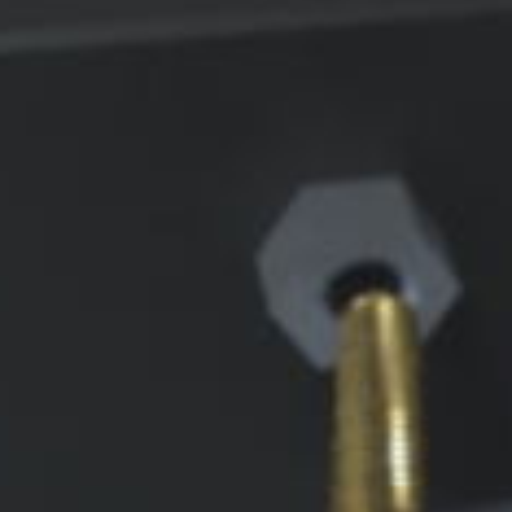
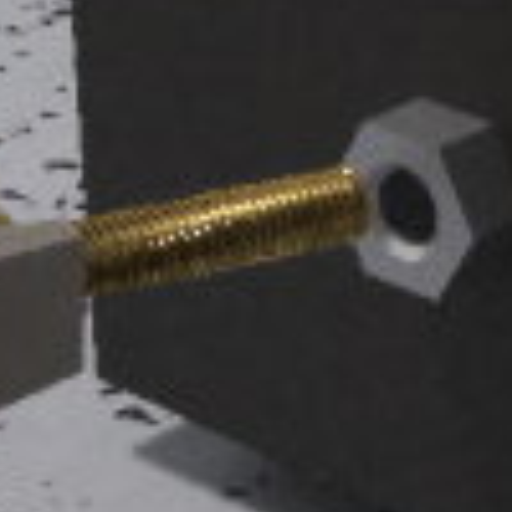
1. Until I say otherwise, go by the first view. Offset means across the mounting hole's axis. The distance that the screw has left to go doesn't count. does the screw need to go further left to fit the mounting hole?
yes
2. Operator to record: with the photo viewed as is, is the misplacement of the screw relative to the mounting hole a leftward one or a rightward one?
Rightward
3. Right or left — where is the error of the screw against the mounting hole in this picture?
Right
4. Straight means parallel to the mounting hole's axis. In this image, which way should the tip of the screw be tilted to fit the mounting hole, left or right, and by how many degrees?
Left, 11 degrees
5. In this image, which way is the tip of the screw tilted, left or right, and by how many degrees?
Right, 11 degrees
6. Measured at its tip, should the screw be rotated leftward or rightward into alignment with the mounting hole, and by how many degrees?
Leftward, 11°
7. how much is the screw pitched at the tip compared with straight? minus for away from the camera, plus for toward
-7°
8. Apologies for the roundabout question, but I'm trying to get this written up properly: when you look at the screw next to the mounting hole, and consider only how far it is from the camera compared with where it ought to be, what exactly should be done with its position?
Move it farther from the camera
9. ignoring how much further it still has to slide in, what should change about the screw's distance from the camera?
make it farther
